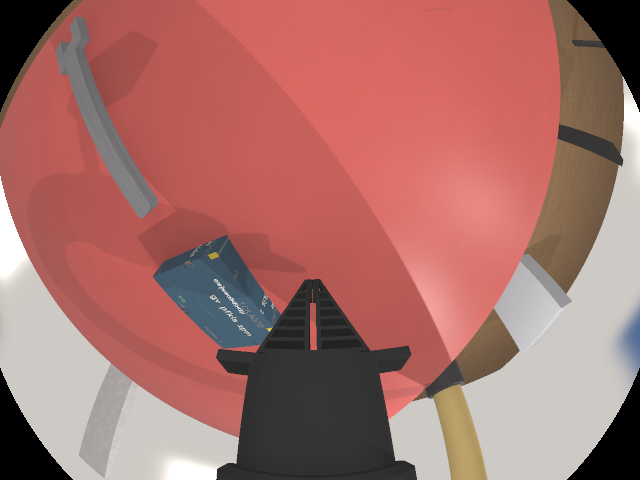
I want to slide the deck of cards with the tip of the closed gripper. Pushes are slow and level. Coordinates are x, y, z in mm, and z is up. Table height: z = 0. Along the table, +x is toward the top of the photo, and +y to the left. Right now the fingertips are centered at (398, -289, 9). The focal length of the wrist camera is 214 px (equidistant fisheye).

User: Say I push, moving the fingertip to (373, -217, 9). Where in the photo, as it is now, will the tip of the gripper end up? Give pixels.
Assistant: (222, 303)

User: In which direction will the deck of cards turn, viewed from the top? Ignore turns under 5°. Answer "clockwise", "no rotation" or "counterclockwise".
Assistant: no rotation

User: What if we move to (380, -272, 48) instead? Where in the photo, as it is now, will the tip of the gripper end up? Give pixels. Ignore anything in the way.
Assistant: (286, 345)

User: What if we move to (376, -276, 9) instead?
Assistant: (295, 303)

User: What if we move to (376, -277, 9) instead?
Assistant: (297, 303)

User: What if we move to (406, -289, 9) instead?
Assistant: (312, 273)

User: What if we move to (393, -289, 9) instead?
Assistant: (312, 286)

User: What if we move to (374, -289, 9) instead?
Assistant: (313, 305)
